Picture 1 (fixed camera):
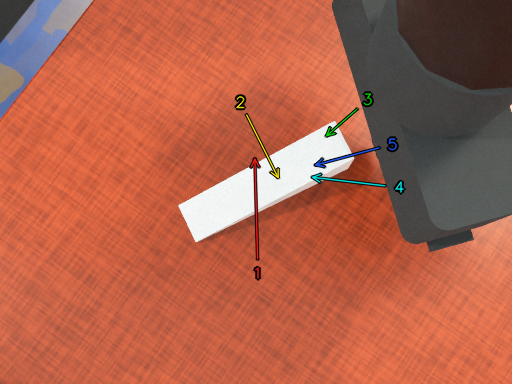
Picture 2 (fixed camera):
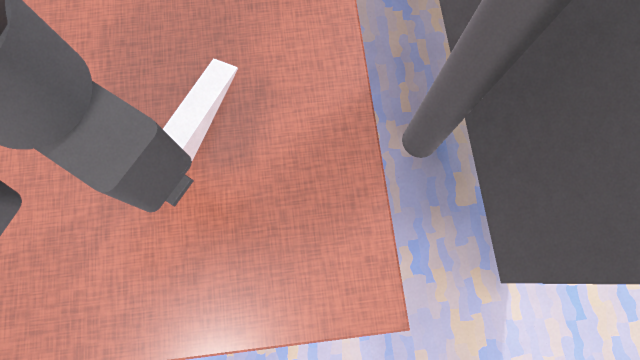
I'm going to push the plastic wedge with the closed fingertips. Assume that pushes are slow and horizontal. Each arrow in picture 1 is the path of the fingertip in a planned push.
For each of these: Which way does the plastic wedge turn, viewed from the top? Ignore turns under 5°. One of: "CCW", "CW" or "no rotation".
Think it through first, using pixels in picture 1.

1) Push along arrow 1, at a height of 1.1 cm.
Center of mass: [284, 174]
Path: [257, 259] to [254, 159]
Looking along the push, its line passes 1.7 cm left of the center of mass.
Pushing on the left turns it clockwise.
Answer: CW
